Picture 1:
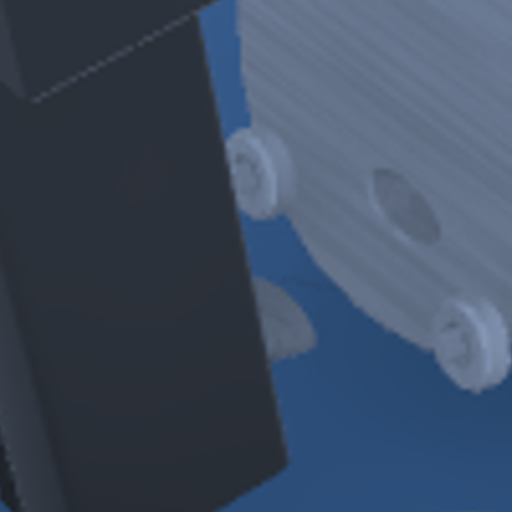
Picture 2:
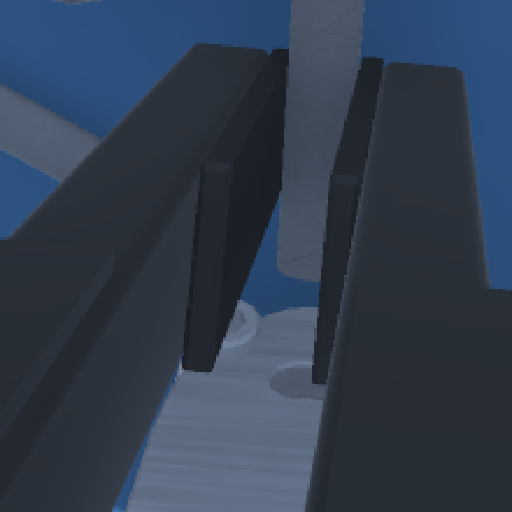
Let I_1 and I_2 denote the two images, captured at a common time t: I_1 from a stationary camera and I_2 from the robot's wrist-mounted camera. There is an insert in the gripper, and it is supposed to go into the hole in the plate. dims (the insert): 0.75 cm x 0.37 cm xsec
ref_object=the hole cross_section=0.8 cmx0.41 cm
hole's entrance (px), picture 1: [402, 209]
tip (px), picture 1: [283, 314]
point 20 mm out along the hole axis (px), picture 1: [158, 284]
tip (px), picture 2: [310, 267]
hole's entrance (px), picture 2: [307, 380]
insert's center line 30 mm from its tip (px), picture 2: [326, 28]
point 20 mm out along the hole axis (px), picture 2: [317, 226]
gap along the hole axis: 10.2 mm
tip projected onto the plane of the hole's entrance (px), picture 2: [305, 341]
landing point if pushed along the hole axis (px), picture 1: [404, 275]

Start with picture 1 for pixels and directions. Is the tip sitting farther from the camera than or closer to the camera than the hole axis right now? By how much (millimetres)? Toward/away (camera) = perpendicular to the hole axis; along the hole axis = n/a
farther, 2.3 mm

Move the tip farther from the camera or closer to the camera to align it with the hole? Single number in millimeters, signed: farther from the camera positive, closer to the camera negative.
-2.3

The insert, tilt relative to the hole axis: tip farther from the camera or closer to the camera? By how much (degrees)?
0°

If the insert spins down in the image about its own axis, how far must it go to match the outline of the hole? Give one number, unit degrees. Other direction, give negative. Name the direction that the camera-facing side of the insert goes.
-1

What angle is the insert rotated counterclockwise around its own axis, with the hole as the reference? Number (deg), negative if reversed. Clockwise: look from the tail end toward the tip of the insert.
-1

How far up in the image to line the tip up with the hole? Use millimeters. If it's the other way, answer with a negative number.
+4.4

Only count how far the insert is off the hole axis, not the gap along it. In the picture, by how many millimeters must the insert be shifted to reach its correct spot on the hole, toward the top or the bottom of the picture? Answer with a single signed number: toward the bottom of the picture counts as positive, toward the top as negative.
-4.4 mm

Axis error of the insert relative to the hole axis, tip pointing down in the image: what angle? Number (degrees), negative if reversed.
0

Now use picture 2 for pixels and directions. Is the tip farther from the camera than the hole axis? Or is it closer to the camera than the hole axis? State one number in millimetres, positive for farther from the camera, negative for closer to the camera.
+4.9
